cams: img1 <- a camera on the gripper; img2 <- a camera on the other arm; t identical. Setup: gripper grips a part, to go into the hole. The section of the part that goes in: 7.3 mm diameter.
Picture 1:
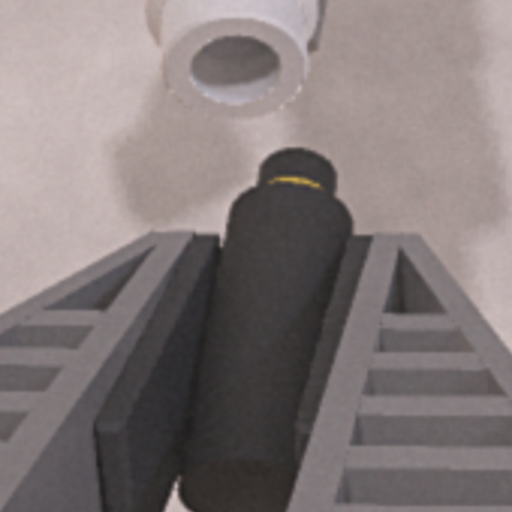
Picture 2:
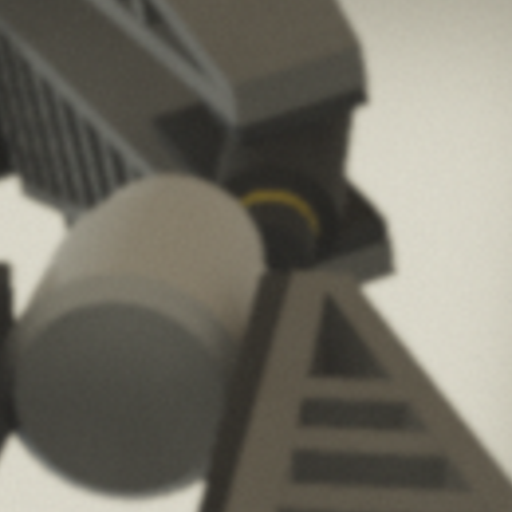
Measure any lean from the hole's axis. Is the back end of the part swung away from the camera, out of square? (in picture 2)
No

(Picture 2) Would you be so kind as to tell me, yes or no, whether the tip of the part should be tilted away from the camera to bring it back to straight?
No

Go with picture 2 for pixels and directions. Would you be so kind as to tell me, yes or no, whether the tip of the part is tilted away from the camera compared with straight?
Yes

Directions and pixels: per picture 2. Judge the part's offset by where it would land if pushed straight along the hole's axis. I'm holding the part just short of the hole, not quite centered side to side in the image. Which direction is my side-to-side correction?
Leftward.

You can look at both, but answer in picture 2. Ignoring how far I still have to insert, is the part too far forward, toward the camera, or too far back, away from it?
It's too far back.

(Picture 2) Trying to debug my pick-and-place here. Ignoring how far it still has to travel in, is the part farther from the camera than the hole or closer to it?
Farther
